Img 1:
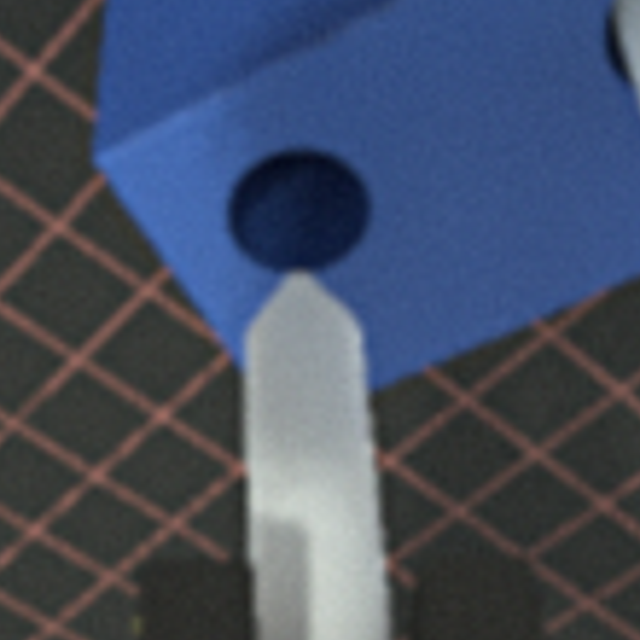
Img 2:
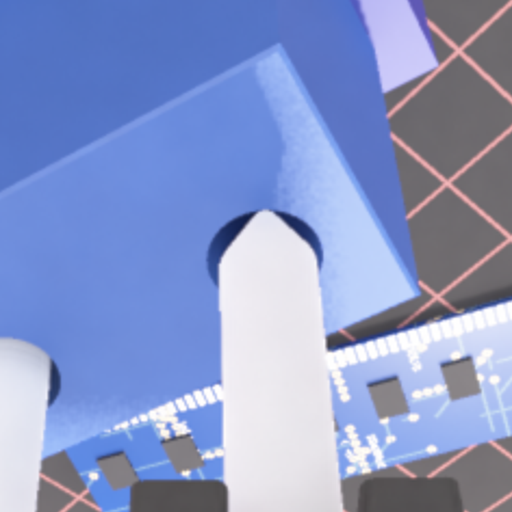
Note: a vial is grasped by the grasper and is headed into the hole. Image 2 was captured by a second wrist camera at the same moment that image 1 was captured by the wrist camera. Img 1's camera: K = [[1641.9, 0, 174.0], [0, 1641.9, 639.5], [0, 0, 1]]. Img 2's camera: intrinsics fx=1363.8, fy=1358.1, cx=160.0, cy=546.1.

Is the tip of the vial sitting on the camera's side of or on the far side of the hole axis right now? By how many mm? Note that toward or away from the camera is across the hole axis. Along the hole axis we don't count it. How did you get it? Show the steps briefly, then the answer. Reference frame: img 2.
Img 2: leading end at (265, 220), hole at (264, 259)
Img 1: leading end at (299, 283), hole at (298, 213)
Let g be the gap along the axis, d the offset away from img 2's camera, and s the offset to the right in img 2
s ≈ 0.3 mm
In img 2 it looks -3.9 mm out along the axis: 0.58 g + 0.81 d = -3.9
In img 1 it looks 5.9 mm out along the axis: 0.55 g - 0.84 d = 5.9
Solving: g = 1.6 mm, d = -6.0 mm
So: Camera's side, 6.0 mm
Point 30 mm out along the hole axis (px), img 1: (313, 444)
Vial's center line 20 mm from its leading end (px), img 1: (308, 432)
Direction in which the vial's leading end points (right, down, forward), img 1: [0.02, -0.74, 0.68]
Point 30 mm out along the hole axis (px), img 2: (276, 451)
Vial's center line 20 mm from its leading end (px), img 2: (273, 343)
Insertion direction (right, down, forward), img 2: [0.02, -0.74, 0.68]
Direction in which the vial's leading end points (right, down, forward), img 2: [0.02, -0.74, 0.68]
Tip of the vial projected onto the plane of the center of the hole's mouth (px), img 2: (264, 211)
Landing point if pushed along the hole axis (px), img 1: (298, 272)
